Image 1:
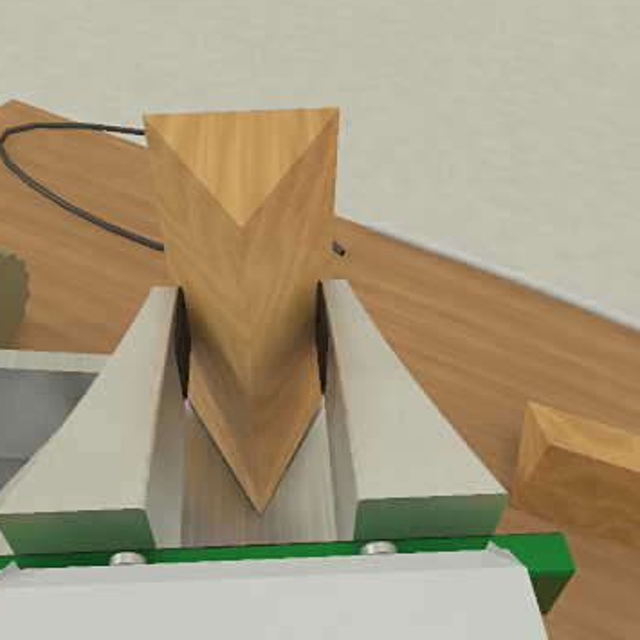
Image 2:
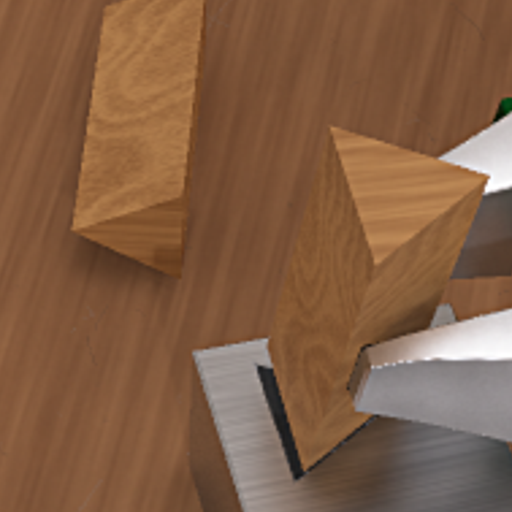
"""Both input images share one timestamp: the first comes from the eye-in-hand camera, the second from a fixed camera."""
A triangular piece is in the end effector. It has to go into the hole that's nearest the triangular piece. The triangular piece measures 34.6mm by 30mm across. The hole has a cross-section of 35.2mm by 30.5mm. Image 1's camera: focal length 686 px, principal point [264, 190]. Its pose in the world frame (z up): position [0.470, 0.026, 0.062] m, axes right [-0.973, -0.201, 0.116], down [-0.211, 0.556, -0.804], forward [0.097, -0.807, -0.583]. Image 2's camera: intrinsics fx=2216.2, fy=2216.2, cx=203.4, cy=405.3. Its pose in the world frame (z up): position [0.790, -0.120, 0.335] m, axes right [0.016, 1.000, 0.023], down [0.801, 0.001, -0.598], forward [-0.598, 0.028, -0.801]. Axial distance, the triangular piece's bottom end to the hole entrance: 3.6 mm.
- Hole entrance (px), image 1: [256, 436]
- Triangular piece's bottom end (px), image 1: [258, 433]
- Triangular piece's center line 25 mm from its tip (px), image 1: [254, 373]
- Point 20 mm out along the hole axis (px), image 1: [266, 385]
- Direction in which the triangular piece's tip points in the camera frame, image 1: [0.03, 0.77, 0.64]
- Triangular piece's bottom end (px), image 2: [325, 401]
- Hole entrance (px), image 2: [316, 411]
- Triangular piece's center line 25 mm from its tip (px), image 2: [343, 347]
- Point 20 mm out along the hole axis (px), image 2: [322, 360]
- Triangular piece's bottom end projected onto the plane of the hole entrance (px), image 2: [324, 410]
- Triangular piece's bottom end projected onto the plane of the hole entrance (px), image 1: [256, 442]
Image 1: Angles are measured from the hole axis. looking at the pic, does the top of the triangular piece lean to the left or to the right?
left
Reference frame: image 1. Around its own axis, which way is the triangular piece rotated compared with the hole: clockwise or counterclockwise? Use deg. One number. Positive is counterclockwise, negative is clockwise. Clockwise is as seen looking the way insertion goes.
0
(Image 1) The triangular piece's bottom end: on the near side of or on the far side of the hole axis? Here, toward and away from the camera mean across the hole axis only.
Near side
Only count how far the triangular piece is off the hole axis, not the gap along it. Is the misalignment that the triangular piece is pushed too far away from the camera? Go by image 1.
No
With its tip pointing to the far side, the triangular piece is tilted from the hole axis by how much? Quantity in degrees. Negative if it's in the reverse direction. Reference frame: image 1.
+5
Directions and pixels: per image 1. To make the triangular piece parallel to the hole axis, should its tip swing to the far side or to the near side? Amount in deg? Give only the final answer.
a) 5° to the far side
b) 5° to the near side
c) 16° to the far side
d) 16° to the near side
b
